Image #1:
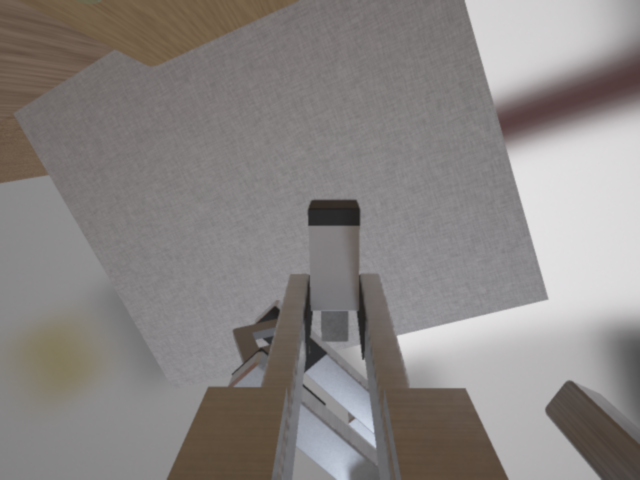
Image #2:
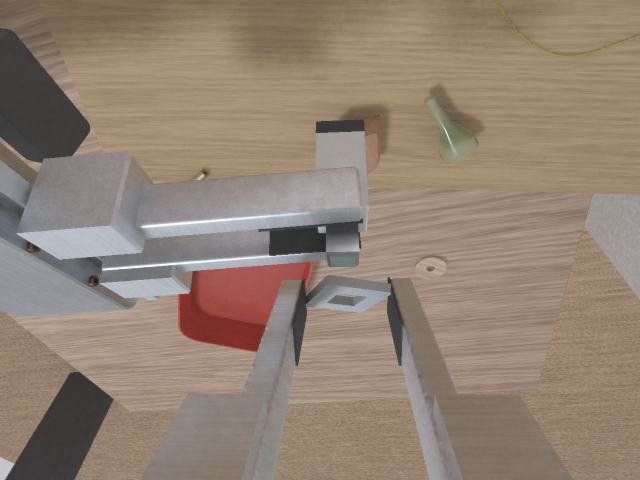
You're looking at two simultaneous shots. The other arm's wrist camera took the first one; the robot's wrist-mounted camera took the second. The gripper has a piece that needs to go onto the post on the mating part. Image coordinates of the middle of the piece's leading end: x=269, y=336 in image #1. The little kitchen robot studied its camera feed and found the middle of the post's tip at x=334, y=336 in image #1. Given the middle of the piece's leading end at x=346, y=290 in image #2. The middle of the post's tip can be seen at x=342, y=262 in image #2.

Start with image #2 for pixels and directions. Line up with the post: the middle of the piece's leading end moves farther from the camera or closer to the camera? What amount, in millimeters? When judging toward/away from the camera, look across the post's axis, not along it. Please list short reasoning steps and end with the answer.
Image #2: leading end at x=346, y=290, post at x=342, y=262
Image #1: leading end at x=269, y=336, post at x=334, y=336
Let g be the gap along the axis, d the offset away from image #2's camera, and s the offset to the right in image #2
s ≈ 1.0 mm
In image #2 it looks 12.7 mm out along the axis: 0.91 g + 0.41 d = 12.7
In image #1 it looks -30.1 mm across the axis (right is positive): -1.0 d = -30.1
Solving: g = 0.4 mm, d = 30.1 mm
Answer: 30.1 mm closer
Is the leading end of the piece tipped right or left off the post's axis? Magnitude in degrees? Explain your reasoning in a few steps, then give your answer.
Leading end at x=346, y=290
10 mm back along its center line: x=346, y=312
If it were straight, that would be at x=346, y=312
The difference has a component of 0.4 px right
At about 2.33 px/mm, that's 0.4 / 2.33 = 0.2 mm
Its rear end leans asin(0.2 / 10) = 1° that way, so its leading end points left
Answer: 1° left
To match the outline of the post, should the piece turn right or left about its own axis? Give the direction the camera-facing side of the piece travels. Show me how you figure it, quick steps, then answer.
Across its leading end, its midline runs from x=314, y=286 to x=375, y=294
Matched to the post, that would run from x=313, y=291 to x=379, y=289
So it's rolled about 25° right
Answer: left
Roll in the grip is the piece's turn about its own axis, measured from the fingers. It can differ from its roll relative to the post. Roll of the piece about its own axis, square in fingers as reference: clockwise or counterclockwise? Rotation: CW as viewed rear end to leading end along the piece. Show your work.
Across its leading end, its midline runs from x=314, y=286 to x=375, y=294
Square in the fingers, that would run from x=313, y=291 to x=379, y=289
So it's rolled about 25° clockwise
Answer: clockwise
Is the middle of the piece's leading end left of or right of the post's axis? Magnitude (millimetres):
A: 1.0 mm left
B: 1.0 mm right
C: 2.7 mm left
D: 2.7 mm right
B
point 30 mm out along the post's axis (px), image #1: x=335, y=392
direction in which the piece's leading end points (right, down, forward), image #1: [-0.03, -0.96, -0.29]
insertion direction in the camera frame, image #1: [-0.02, -0.96, -0.28]
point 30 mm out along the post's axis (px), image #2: x=344, y=344
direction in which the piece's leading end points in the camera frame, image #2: [-0.01, -0.88, 0.47]
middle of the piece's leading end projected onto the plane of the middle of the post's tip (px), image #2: x=346, y=289
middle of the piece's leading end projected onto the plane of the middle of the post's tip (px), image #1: x=269, y=335
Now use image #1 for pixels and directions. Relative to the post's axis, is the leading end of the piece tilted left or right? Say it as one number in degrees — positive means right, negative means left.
-1
